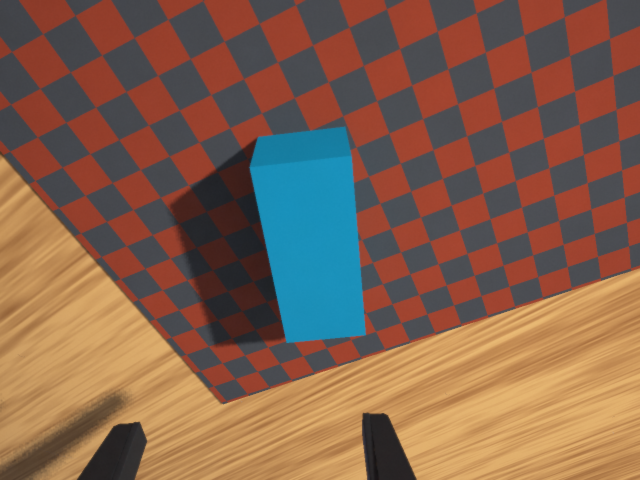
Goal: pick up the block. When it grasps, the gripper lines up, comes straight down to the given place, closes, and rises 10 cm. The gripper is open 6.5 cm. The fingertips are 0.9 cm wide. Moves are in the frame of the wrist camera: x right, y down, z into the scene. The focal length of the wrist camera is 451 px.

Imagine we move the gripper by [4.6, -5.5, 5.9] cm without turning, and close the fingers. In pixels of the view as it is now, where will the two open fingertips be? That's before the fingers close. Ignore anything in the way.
[304, 244] and [456, 238]

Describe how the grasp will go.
A finger hits the block on the way in.

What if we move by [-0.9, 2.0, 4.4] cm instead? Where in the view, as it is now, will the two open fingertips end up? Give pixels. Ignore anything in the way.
[165, 435] and [329, 428]

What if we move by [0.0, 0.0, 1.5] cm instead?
[161, 413] and [357, 405]

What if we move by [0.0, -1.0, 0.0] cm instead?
[144, 398] and [361, 390]
